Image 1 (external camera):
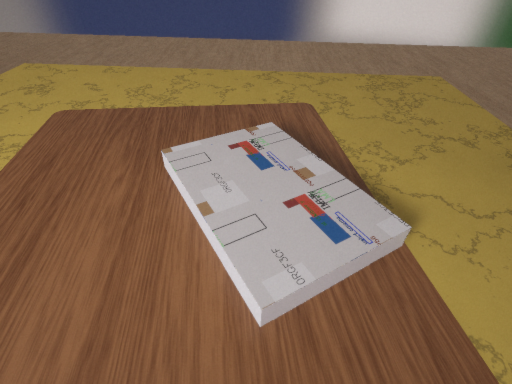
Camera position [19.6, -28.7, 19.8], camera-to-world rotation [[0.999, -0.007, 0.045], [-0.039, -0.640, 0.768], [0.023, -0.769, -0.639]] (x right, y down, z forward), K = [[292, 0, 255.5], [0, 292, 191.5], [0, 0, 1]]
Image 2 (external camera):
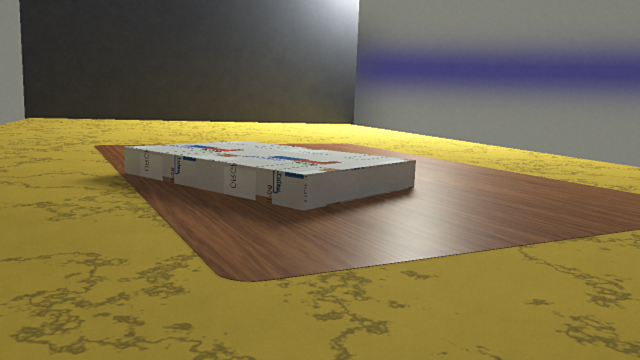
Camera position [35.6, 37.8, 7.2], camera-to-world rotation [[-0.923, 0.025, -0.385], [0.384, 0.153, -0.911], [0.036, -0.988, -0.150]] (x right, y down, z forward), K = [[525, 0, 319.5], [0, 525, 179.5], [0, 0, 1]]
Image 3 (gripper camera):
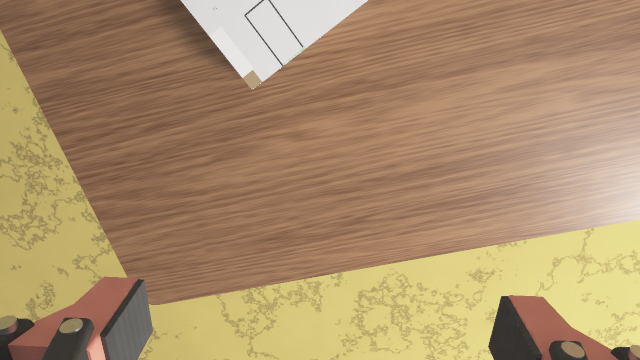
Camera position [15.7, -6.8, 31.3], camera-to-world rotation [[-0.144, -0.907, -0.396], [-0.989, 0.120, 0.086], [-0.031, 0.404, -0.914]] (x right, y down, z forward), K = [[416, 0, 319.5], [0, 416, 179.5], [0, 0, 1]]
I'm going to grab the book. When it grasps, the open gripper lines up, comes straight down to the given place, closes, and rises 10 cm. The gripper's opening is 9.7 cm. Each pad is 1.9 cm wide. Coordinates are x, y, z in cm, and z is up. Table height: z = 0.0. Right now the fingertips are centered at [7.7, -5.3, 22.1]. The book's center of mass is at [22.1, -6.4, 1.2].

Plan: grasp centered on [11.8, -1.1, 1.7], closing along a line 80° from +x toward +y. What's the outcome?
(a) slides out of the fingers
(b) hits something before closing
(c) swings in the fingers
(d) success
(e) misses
a
